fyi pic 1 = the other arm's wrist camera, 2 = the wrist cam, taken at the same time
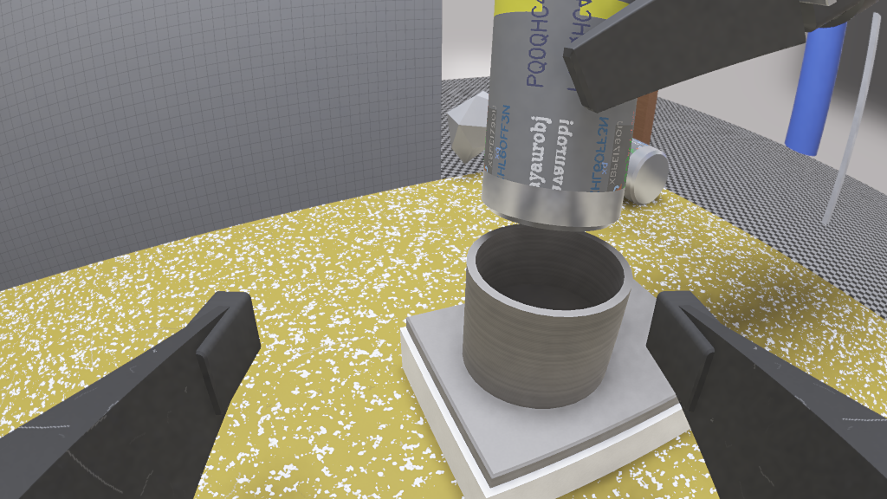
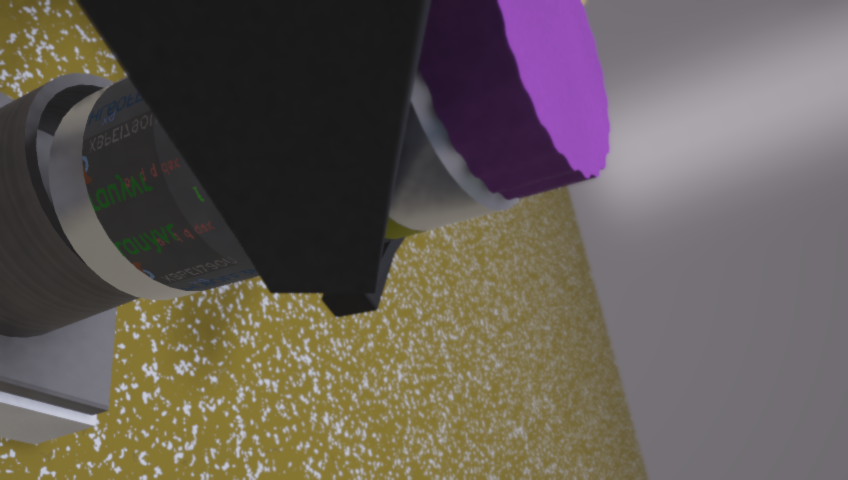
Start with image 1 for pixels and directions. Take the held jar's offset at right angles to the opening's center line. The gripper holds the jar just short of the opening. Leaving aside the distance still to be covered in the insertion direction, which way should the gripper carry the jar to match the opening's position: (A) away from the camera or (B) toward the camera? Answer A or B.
B

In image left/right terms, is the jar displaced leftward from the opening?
Yes

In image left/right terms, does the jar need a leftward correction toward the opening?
No

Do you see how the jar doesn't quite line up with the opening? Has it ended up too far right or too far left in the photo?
It's ended up too far left.

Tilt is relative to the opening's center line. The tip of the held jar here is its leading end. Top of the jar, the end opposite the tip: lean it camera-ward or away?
Camera-ward

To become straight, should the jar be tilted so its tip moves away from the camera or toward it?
It should be tilted so its tip moves away from the camera.

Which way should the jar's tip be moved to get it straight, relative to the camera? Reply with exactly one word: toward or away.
away
